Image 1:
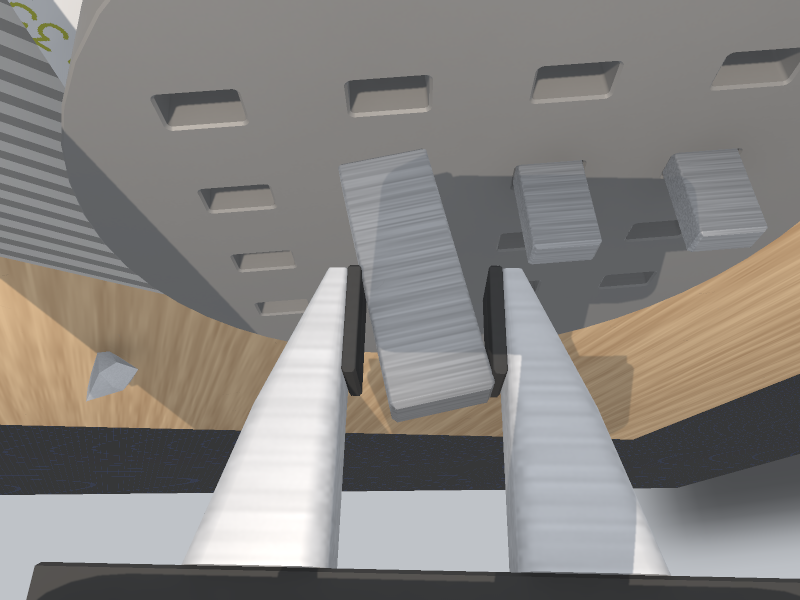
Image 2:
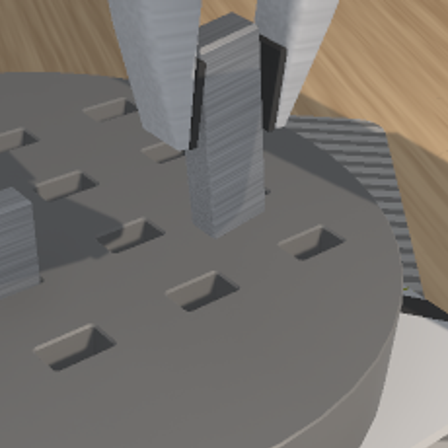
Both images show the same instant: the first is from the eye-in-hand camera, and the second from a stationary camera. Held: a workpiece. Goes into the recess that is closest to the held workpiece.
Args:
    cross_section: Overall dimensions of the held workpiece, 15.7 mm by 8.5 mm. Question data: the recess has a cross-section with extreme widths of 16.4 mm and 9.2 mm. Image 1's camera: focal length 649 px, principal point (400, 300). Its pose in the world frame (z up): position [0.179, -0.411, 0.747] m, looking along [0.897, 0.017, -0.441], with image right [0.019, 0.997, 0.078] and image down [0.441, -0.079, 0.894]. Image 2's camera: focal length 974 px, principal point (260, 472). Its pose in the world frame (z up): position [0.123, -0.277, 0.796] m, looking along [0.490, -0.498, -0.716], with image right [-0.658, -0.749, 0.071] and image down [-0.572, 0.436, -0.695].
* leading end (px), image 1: (382, 168)
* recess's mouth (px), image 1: (389, 96)
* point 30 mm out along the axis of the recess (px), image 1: (400, 221)
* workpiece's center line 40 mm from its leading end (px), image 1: (435, 374)
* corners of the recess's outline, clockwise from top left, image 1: (346, 83), (430, 76), (429, 109), (350, 115)
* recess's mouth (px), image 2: (202, 290)
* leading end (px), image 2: (229, 219)
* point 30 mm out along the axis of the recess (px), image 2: (206, 182)
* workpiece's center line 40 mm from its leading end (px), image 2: (218, 54)
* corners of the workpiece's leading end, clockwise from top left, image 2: (195, 226), (242, 200), (262, 213), (215, 239)
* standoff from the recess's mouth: 22.2 mm
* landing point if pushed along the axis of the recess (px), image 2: (224, 297)
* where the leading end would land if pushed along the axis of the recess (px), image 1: (375, 76)
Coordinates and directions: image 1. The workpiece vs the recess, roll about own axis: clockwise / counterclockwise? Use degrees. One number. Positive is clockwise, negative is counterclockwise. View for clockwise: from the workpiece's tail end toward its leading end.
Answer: -0.7
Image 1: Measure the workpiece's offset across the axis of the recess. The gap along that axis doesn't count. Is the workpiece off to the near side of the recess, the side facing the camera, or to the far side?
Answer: near
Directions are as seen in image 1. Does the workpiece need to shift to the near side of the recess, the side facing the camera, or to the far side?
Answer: far
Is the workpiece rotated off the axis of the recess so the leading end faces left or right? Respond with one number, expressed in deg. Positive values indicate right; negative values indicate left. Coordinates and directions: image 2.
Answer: 5.9
